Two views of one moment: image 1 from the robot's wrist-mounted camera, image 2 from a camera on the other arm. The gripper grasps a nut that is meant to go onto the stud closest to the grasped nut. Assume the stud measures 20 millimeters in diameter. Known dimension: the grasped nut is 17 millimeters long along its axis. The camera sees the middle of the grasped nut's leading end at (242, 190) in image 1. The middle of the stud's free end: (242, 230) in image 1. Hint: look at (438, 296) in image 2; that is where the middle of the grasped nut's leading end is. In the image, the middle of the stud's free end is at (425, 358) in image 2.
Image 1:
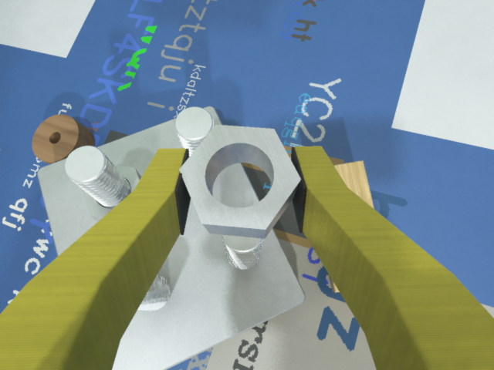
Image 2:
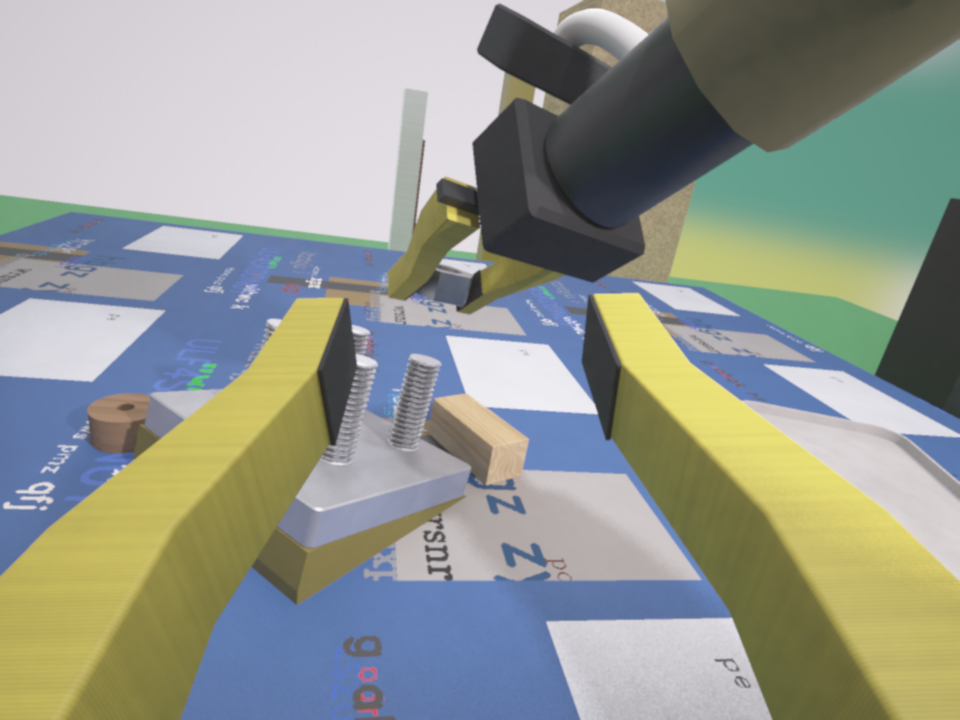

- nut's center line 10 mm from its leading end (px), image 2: (442, 280)

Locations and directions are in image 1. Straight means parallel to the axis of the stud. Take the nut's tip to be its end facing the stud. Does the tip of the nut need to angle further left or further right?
Further left

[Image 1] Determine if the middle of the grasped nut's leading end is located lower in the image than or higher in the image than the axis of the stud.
higher

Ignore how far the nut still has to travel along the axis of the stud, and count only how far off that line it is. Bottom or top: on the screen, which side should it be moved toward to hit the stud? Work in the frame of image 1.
bottom
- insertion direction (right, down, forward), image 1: [-0.01, 0.36, 0.93]

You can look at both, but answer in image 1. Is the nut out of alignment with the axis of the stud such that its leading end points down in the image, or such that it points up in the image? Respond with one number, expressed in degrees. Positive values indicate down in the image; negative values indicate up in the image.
-4

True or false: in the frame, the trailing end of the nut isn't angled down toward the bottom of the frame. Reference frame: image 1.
False
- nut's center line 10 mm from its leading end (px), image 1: (240, 181)
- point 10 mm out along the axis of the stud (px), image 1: (242, 224)
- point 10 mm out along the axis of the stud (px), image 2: (430, 342)
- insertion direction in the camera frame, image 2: [-0.28, 0.94, 0.18]
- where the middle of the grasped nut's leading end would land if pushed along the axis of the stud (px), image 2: (421, 356)
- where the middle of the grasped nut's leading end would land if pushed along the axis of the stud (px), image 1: (242, 219)

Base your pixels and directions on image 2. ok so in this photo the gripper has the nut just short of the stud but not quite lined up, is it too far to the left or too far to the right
too far to the left

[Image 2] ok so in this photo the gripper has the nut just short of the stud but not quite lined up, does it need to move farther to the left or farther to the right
farther to the right
